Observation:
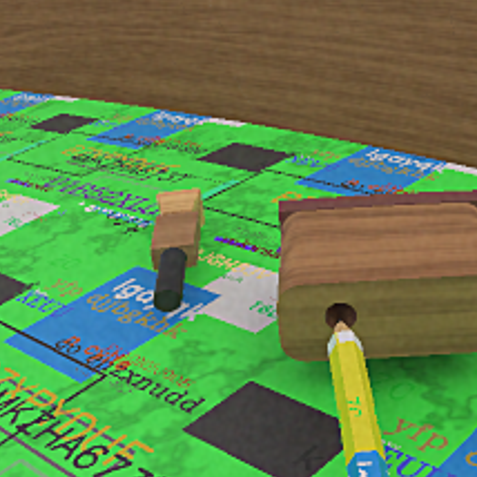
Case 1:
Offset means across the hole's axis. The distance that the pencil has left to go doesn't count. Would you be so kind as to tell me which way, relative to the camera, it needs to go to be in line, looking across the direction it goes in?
Away from the camera
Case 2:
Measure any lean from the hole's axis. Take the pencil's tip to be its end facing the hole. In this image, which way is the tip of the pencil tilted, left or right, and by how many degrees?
Left, 4 degrees
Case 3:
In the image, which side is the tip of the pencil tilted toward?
Left
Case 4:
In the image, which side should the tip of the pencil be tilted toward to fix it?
Right
